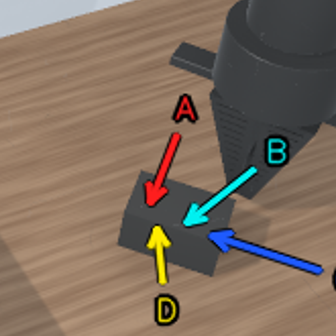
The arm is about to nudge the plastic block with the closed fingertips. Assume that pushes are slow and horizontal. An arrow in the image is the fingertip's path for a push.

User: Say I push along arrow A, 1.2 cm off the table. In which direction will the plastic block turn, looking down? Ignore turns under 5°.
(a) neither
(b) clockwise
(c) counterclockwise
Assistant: c
